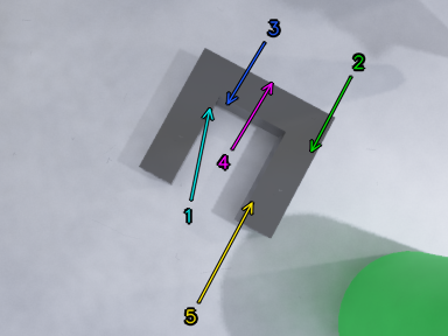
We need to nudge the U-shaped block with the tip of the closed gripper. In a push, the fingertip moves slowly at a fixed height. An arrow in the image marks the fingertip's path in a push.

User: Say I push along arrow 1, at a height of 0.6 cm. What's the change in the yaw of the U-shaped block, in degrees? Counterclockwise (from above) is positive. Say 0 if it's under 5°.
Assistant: -21
